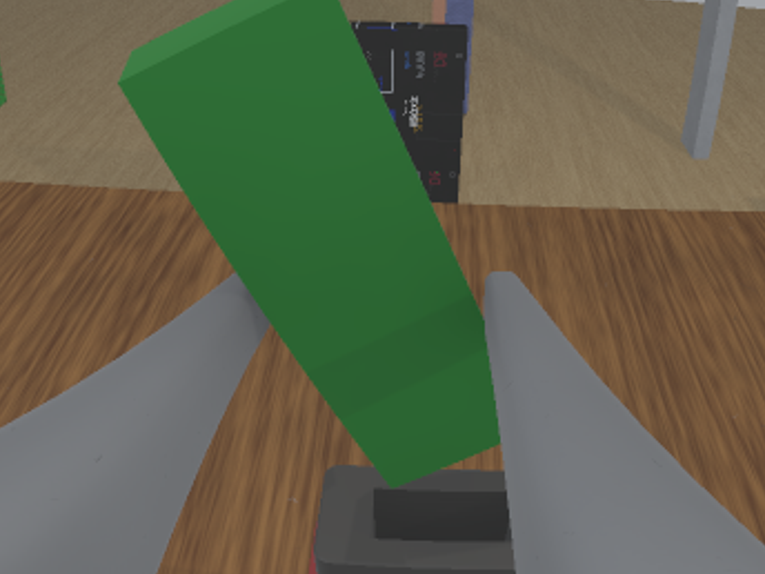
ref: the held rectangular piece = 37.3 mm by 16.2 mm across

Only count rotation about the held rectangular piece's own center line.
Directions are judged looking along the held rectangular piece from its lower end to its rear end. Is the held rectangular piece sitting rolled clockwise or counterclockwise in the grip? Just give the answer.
Clockwise

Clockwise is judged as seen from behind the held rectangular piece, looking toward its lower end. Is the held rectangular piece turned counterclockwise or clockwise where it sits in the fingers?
Counterclockwise

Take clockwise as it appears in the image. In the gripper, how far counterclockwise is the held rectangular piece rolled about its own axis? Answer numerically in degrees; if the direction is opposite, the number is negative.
14

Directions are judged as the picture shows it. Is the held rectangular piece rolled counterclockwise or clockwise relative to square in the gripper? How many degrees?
Counterclockwise, 14°
